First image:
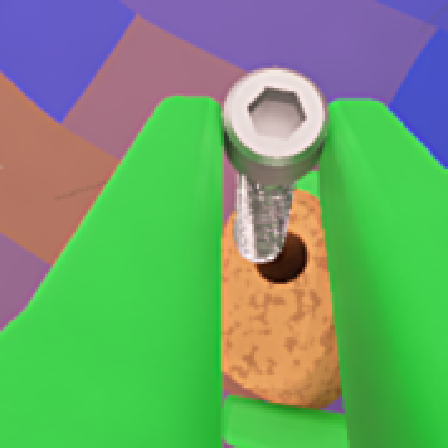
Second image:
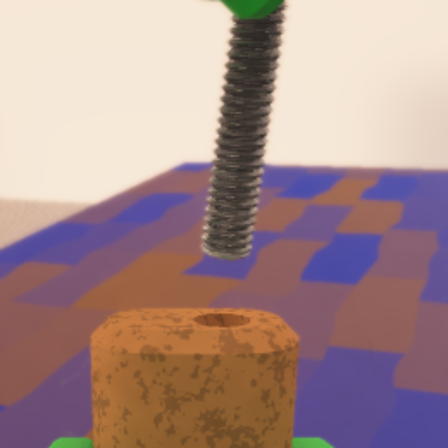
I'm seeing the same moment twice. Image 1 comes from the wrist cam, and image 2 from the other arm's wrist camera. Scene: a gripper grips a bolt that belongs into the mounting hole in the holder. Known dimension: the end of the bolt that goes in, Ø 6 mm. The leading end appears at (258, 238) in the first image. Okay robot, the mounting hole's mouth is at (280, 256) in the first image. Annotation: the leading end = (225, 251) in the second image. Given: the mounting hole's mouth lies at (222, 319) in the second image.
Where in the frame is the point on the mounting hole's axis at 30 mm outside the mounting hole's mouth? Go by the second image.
(231, 41)

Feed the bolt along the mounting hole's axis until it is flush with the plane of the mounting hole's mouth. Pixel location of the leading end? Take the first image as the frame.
(270, 253)

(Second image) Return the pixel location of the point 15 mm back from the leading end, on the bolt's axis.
(244, 117)

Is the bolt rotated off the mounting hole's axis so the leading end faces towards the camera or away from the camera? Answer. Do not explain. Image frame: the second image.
away

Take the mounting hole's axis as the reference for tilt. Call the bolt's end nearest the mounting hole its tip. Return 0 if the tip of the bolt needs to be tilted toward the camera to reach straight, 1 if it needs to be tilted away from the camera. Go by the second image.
0

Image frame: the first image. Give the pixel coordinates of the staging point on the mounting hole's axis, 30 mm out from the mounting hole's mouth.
(232, 191)

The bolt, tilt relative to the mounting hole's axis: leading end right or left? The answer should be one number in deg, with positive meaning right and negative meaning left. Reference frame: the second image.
-6

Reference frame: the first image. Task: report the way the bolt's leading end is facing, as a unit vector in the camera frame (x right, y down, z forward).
[-0.02, 0.43, 0.90]

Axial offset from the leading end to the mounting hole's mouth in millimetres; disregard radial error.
8 mm

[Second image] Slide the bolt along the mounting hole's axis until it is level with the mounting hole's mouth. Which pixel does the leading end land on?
(223, 317)

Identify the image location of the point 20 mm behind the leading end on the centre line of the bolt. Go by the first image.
(266, 182)

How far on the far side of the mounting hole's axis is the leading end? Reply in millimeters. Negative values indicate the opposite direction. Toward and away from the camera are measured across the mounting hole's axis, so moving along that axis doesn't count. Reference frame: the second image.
1

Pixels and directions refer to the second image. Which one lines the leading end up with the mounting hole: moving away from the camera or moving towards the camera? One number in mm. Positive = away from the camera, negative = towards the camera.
-1

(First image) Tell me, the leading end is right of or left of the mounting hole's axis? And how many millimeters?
1 mm left

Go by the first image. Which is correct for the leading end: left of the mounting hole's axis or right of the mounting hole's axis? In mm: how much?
1 mm left

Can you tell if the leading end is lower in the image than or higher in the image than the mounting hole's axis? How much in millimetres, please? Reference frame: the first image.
1 mm higher

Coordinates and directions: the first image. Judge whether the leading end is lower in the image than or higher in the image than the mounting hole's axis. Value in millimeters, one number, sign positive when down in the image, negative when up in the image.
-1
